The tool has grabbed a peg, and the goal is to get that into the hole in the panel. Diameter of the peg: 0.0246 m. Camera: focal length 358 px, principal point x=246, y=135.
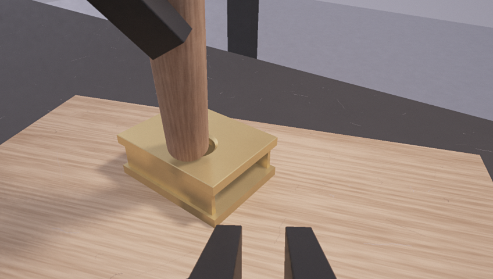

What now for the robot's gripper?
Tilt the peg's rear end 21.2° away from the camera, pivoting on its tip. Move the peg 4.2 mm right and 8.5 mm away from the camera. Then guide it straight in.
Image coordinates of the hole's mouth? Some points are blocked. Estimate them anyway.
x=195, y=144
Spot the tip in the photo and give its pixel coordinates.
x=188, y=144
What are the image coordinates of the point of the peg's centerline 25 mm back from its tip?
x=185, y=117
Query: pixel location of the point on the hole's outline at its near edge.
x=196, y=155
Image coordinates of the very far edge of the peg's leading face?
x=186, y=127
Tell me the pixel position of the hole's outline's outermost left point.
x=174, y=145
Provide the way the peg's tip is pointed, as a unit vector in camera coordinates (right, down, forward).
[-0.07, 0.59, 0.81]
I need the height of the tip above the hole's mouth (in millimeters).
6.2 mm
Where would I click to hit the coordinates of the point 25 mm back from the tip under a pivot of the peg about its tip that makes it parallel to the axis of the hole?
x=184, y=106
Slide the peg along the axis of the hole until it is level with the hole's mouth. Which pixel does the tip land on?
x=188, y=152
